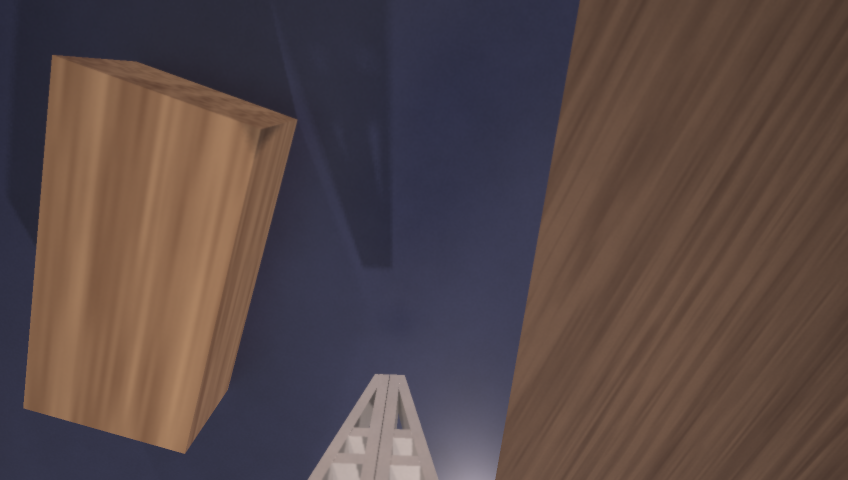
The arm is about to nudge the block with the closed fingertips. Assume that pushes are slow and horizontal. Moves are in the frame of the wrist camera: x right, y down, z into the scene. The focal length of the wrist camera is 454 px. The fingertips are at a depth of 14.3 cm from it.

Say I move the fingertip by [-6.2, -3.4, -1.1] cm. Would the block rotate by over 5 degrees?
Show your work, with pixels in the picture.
The push goes from [389, 386] to [174, 280].
In the picture, it goes mostly left.
The center of mass is at [161, 263]. Projected to the push's height, it's at [152, 269].
The push's line passes through the center of mass.
Pushing left, through the center of mass, slides it with almost no turn.
Answer: No

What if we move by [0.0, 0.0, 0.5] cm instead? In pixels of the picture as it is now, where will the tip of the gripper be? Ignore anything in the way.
[390, 381]

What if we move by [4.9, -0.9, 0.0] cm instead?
[544, 356]
